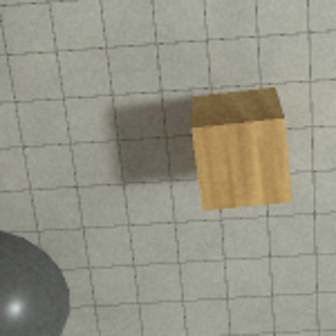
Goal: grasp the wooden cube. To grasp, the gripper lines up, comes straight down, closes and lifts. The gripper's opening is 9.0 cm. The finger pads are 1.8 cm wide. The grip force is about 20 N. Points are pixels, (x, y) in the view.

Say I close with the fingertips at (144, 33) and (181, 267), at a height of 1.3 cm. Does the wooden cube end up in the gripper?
No
